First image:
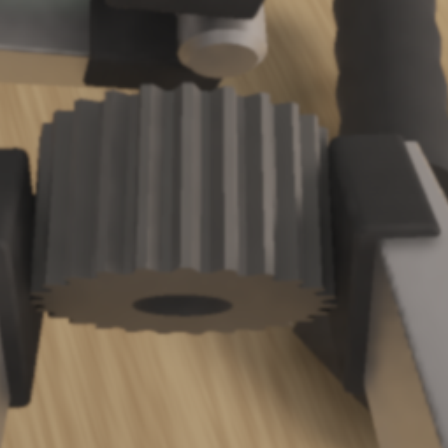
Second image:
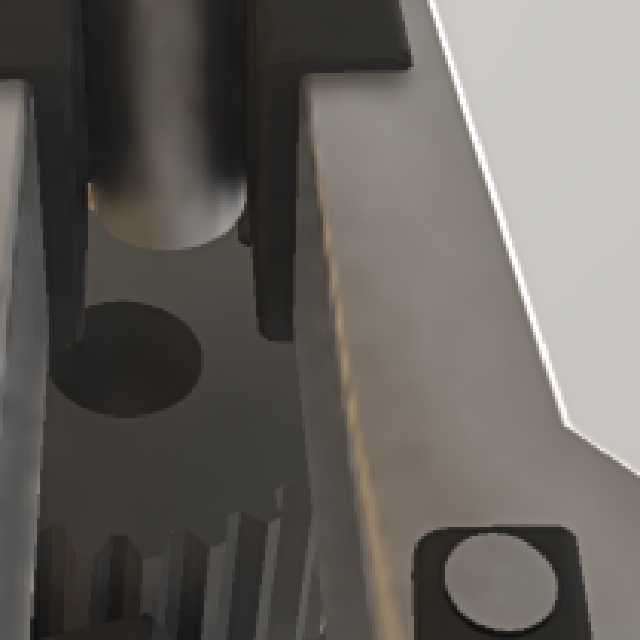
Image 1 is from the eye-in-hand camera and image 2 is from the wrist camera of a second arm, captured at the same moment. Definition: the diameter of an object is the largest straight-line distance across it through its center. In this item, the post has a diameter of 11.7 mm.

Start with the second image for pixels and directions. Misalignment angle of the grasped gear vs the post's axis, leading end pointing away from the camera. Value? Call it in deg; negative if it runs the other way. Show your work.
Leading end at (124, 356)
20 mm back along its center line: (113, 534)
If it were straight, that would be at (131, 529)
The difference has a component of 5.7 px closer to the camera
At about 10.23 px/mm, that's 5.7 / 10.23 = 0.6 mm
Its back end leans asin(0.6 / 20) = 2° that way, so its leading end points farther from the camera
Final answer: 2
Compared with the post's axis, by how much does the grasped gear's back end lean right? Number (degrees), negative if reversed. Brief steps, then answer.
Leading end at (124, 356)
20 mm back along its center line: (113, 534)
If it were straight, that would be at (131, 529)
The difference has a component of 17.6 px left
At about 12.09 px/mm, that's 17.6 / 12.09 = 1.5 mm
Its back end leans asin(1.5 / 20) = 4° that way, so its leading end points right
Final answer: -4
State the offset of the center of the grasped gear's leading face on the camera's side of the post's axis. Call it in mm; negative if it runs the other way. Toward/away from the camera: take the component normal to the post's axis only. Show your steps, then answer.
The second image: leading end at (124, 356), post at (168, 208)
The first image: leading end at (184, 143), post at (223, 60)
Let g be the gap along the axis, d the offset away from the second image's camera, and s the offset to the right in the second image
s ≈ -3.8 mm
In the second image it looks 11.1 mm out along the axis: 0.74 g - 0.67 d - 0.01 s = 11.1
In the first image it looks -5.6 mm across the axis (right is positive): 0.95 d + 0.3 s = -5.6
Solving: g = 10.7 mm, d = -4.7 mm
Final answer: 4.7
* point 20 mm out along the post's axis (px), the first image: (231, 202)
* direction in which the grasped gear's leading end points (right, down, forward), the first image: [0.00, -0.92, 0.40]
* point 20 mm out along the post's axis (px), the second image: (172, 392)
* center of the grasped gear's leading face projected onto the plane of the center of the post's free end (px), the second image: (120, 253)
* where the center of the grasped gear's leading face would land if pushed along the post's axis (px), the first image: (181, 71)
